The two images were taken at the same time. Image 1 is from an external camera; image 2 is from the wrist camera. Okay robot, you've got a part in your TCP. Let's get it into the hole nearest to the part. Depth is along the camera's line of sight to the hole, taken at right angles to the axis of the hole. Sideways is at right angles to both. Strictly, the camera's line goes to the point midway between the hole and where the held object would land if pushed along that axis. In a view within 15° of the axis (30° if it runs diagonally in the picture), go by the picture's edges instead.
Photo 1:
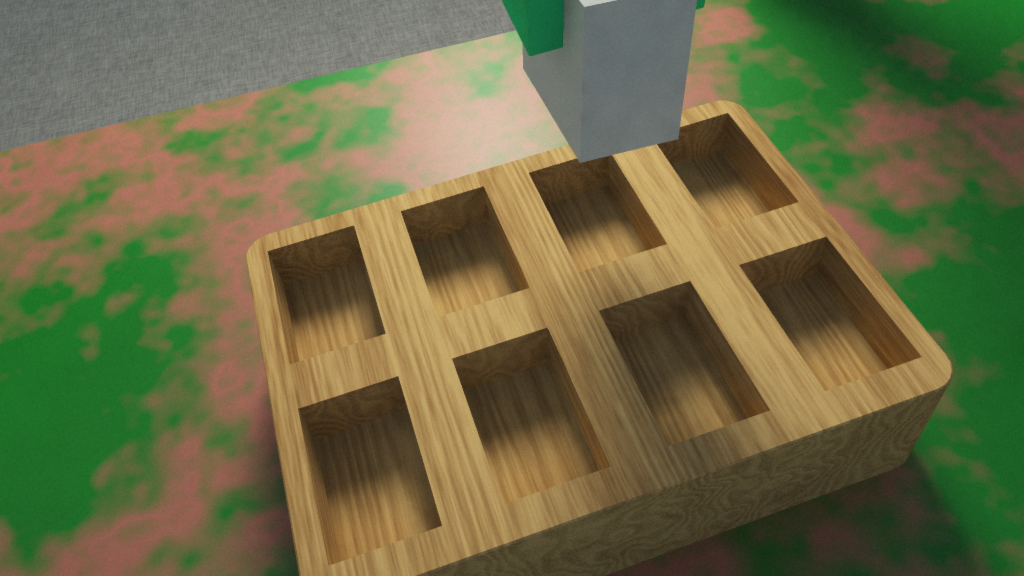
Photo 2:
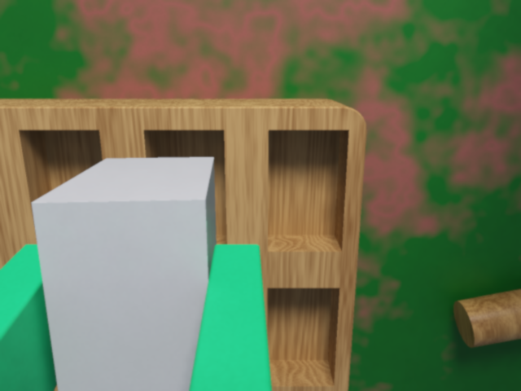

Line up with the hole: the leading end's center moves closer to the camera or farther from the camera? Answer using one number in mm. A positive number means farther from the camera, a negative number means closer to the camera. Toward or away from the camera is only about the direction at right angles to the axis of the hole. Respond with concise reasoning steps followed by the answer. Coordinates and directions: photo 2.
Photo 2: leading end at [165, 240], hole at [187, 193]
Photo 1: leading end at [596, 102], hole at [594, 206]
Let g be the gap along the axis, d the offset away from photo 2's camera, and s the offset to the right in photo 2
s ≈ 1.6 mm
In photo 2 it looks 14.6 mm out along the axis: 0.32 g + 0.95 d - 0.01 s = 14.6
In photo 1 it looks 29.8 mm out along the axis: 0.7 g - 0.7 d - 0.13 s = 29.8
Solving: g = 43.6 mm, d = 0.7 mm
=> -0.7

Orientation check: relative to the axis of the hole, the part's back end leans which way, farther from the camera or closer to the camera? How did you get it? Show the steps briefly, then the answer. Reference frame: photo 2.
If it were straight, the part would be seen about 25° from end-on
It's seen about 22° from end-on
Its back end leans 25 - 22 = 3° closer to the camera, so its leading end points farther from the camera
=> closer

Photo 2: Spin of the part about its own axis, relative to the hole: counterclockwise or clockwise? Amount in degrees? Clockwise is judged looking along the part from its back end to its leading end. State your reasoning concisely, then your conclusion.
Across its leading end, its midline runs from [114, 241] to [216, 239]
Matched to the hole, that would run from [114, 241] to [216, 239]
So it's rolled about 0°
=> 0°

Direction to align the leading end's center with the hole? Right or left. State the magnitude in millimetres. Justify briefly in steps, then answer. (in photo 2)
Leading end at [165, 240], hole at [187, 193]
Gap along the axis ≈ 43.7 mm
Pushed straight in, it lands at [190, 196]
Its miss has a component of 4.3 px right
Scale that way ≈ 2.66 px/mm
Offset = 4.3 / 2.66 = 1.6 mm
=> left, 1.6 mm
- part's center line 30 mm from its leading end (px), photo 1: [600, 6]
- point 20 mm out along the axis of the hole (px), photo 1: [593, 161]
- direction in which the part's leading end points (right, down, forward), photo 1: [0.04, 0.67, 0.74]
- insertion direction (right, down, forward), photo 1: [0.09, 0.63, 0.77]
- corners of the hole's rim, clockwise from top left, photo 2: [143, 129], [224, 129], [227, 251], [153, 251]
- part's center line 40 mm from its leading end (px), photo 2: [136, 312]
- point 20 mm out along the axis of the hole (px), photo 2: [177, 209]
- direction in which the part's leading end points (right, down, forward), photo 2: [-0.07, -0.25, 0.96]
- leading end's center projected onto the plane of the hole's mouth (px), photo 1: [599, 208]
